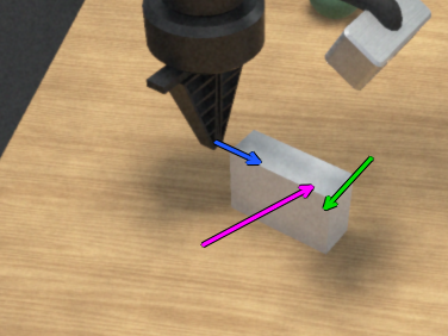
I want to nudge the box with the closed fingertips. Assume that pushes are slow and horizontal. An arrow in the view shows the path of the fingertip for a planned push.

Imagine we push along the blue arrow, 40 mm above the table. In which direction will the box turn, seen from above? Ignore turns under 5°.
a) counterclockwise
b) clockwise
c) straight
c
